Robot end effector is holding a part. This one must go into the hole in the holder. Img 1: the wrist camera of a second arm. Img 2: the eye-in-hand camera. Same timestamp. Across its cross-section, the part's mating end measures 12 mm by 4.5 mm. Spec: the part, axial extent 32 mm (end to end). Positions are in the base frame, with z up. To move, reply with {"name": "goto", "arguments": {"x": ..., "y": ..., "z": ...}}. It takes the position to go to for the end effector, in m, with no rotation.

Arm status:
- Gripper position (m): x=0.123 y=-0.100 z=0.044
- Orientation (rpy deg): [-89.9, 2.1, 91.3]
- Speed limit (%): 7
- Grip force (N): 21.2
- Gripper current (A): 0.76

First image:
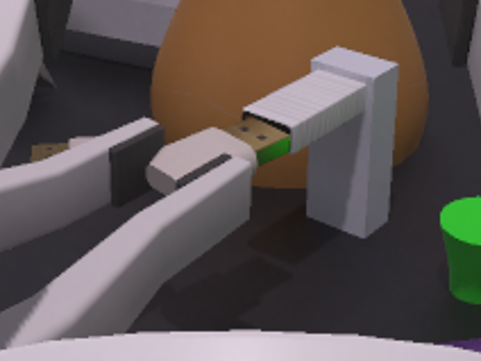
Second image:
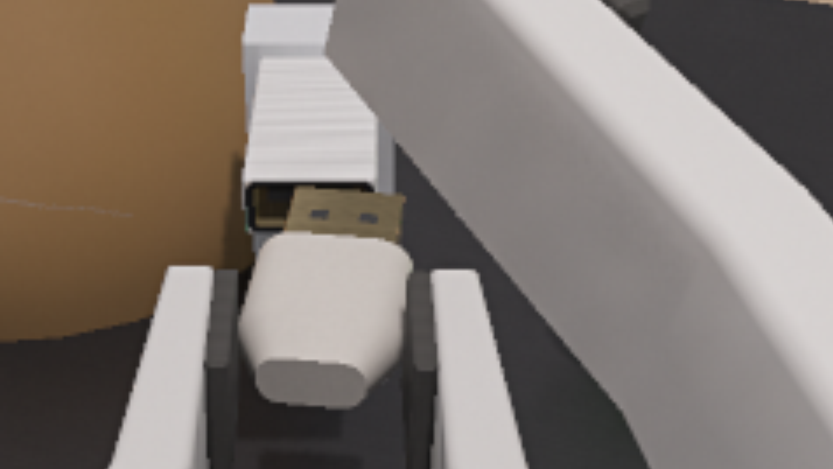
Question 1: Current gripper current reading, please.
0.76 A

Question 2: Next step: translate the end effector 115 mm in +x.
{"name": "goto", "arguments": {"x": 0.238, "y": -0.100, "z": 0.044}}
